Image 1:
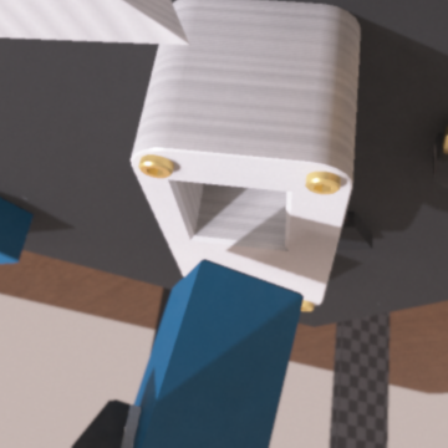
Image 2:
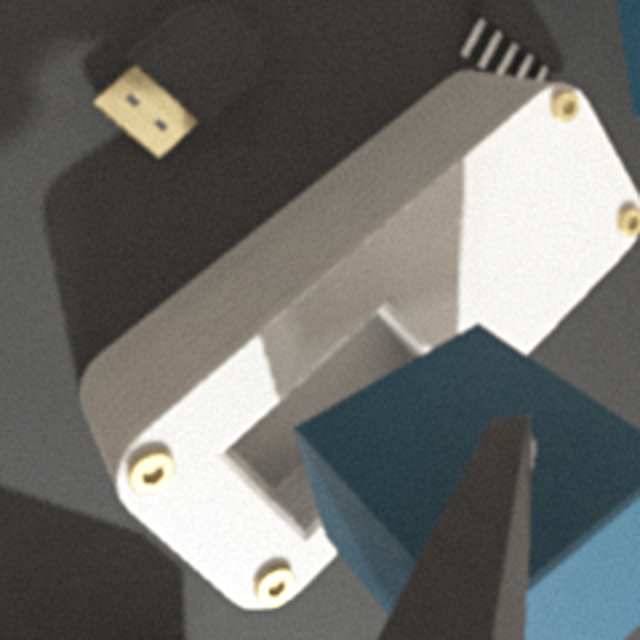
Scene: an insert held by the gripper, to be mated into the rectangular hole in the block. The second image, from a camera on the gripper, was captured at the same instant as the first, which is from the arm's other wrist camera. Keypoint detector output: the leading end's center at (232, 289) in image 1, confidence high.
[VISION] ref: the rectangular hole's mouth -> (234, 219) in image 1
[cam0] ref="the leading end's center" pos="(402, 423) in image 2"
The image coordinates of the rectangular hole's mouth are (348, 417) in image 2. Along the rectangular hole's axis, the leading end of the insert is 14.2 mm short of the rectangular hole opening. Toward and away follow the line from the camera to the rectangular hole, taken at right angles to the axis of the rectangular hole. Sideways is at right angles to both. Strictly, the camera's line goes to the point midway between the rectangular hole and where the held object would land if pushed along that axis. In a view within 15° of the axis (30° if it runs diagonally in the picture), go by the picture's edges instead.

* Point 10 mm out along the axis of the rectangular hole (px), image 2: (373, 440)
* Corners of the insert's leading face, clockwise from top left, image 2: (297, 426), (473, 325), (490, 420), (326, 529)
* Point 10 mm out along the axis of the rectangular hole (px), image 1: (228, 263)

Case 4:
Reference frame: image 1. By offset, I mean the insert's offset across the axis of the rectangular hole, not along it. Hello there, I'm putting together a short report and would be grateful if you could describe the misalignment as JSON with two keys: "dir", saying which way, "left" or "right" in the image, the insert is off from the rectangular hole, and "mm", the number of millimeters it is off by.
{"dir": "right", "mm": 1.7}

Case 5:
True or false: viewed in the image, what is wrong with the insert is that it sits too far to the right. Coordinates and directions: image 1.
True
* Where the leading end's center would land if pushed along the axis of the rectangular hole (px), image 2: (366, 391)

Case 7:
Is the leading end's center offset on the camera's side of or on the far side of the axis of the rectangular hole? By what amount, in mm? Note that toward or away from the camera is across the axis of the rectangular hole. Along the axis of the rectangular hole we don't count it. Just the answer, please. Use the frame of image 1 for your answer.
4.6 mm to the far side

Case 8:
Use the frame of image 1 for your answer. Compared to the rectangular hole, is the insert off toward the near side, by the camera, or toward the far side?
Toward the far side, 4.6 mm.
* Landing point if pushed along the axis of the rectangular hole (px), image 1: (241, 227)

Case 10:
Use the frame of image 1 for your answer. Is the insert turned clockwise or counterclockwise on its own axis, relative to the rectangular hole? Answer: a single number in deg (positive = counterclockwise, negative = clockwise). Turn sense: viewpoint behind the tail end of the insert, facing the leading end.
-19
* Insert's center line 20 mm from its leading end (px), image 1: (205, 384)

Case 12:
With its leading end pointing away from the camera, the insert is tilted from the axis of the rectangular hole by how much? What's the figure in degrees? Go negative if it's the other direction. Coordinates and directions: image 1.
-1

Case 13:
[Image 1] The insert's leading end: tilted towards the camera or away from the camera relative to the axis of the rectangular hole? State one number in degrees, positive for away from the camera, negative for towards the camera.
-1

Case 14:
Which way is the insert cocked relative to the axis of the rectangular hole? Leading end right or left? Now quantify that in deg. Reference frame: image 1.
8 deg right

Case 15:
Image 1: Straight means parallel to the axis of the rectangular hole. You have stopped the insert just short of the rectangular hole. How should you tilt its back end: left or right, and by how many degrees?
Right, 8°
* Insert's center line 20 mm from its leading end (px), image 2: (474, 487)

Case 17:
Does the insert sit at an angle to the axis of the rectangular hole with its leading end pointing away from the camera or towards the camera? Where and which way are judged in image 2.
Towards
